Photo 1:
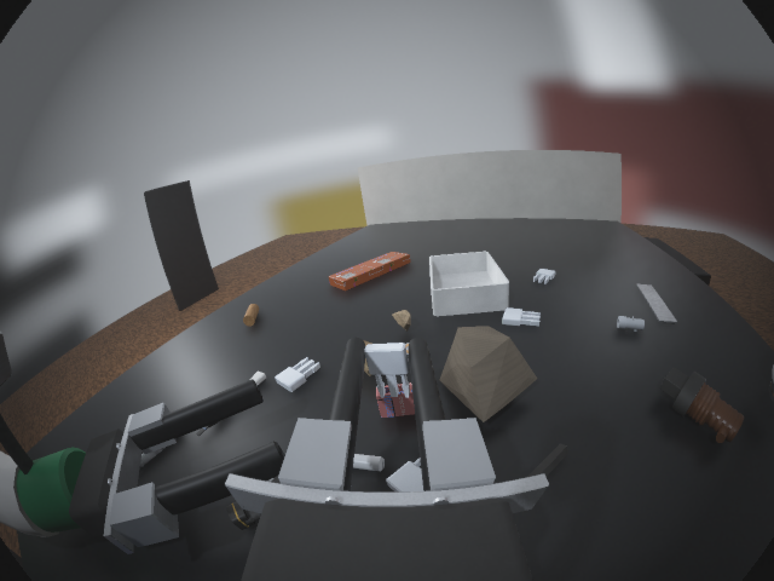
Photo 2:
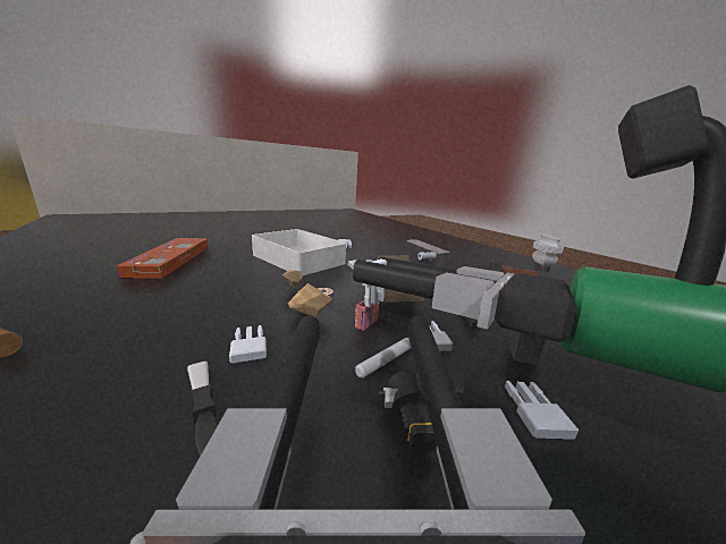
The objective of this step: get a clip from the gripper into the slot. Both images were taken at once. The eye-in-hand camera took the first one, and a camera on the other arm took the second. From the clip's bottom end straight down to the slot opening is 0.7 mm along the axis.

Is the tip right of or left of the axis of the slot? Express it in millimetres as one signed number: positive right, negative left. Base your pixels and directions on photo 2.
+6
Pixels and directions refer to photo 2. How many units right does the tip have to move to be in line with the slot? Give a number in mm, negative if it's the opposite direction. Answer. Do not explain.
-6
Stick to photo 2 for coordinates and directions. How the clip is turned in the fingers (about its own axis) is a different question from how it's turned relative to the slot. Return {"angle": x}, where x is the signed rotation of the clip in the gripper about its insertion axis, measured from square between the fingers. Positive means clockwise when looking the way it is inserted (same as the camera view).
{"angle": 13}
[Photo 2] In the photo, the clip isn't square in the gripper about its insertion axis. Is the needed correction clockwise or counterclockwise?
Counterclockwise
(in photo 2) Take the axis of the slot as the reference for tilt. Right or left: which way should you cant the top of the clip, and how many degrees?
Right, 4 degrees
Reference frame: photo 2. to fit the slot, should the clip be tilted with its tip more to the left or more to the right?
left
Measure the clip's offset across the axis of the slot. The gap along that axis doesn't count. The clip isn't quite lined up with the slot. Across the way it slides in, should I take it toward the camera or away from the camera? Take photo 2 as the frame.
away
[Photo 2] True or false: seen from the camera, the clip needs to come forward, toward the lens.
False
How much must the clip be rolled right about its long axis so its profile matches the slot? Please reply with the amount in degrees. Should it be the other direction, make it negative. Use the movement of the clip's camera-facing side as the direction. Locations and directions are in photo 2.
+13
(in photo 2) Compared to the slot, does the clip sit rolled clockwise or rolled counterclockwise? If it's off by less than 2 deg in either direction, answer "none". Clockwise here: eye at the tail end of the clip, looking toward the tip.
Clockwise
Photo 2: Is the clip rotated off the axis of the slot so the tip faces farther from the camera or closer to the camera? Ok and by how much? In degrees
1 deg farther
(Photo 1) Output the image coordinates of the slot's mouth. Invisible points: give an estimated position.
(394, 389)
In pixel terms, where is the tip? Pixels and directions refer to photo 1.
(395, 394)
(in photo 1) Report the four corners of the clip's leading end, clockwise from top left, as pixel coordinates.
(382, 392), (409, 392), (408, 397), (380, 397)
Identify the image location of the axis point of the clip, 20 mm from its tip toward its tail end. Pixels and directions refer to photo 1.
(390, 372)
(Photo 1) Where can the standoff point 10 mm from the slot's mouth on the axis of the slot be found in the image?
(392, 378)
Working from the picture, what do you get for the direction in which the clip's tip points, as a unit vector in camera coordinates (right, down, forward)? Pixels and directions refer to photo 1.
[0.19, 0.92, 0.34]
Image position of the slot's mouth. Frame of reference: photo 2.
(368, 301)
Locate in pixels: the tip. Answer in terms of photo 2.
(374, 303)
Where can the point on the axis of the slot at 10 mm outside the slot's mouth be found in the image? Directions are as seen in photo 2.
(368, 292)
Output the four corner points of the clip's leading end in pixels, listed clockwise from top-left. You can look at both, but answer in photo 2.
(364, 305), (379, 299), (383, 300), (369, 307)
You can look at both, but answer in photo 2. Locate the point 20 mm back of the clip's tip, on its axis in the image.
(374, 283)
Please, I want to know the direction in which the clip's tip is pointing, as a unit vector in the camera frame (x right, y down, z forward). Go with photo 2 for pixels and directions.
[0.00, 0.94, 0.33]
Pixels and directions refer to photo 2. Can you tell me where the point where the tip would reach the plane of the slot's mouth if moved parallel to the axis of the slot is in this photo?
(374, 303)
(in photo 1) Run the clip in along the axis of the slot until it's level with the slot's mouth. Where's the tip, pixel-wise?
(395, 395)
